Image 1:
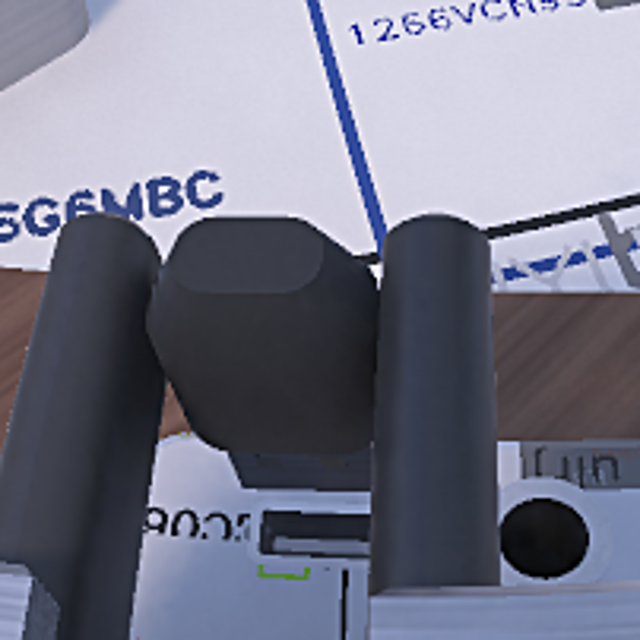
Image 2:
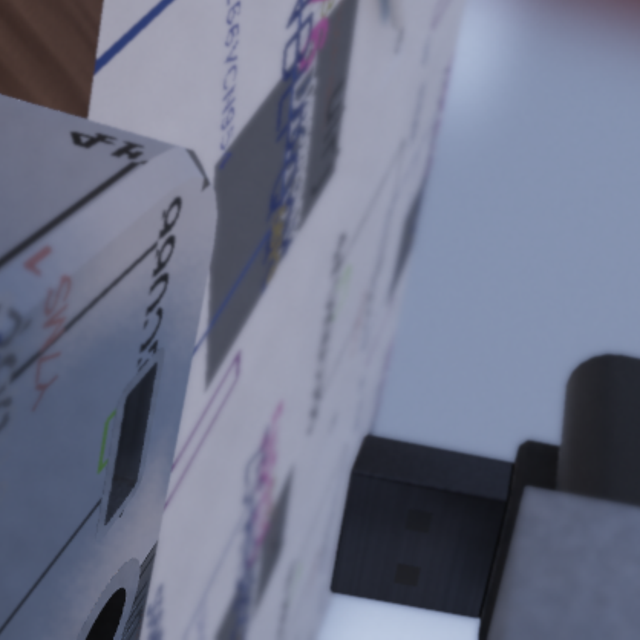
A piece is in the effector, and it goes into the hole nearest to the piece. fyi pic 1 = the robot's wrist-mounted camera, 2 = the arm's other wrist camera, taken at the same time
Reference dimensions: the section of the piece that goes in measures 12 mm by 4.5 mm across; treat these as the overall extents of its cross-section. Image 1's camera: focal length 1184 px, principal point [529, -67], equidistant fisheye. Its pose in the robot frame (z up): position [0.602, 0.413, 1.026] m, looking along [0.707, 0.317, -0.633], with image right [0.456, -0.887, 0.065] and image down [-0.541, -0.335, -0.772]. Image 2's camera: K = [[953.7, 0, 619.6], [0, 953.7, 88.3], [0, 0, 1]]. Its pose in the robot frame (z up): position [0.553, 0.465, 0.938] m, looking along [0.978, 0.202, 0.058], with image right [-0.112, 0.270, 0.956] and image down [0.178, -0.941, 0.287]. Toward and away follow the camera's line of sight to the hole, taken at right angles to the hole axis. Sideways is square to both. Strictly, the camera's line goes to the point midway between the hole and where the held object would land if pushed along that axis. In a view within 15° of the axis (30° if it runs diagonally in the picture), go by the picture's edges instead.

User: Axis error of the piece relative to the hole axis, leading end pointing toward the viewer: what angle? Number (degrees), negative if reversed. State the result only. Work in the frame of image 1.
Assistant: +3
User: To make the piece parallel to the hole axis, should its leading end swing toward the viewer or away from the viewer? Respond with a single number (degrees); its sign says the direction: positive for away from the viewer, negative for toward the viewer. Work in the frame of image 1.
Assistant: +3
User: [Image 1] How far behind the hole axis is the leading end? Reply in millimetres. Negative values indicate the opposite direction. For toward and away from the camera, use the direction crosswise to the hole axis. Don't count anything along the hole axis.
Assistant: -0.6
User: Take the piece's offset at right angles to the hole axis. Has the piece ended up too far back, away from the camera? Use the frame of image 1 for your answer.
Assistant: No
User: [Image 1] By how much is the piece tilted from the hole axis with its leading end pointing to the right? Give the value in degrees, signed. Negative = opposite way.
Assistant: +3
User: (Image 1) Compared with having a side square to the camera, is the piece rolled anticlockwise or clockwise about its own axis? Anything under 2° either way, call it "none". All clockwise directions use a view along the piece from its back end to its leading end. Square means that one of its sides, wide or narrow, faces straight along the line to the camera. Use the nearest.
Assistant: clockwise
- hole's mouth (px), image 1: [323, 535]
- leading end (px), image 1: [313, 469]
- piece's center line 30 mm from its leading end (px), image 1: [249, 263]
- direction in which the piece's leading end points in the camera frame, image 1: [0.00, 0.79, 0.61]
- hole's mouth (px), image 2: [130, 443]
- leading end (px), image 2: [346, 512]
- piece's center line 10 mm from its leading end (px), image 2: [472, 536]
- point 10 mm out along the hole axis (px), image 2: [257, 477]
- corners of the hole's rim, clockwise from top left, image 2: [158, 358], [136, 483], [102, 529], [124, 397]
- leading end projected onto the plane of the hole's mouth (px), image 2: [126, 453]
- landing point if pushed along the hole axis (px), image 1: [328, 540]
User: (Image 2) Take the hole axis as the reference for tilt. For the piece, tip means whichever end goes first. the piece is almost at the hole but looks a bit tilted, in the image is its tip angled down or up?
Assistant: its tip is angled down.
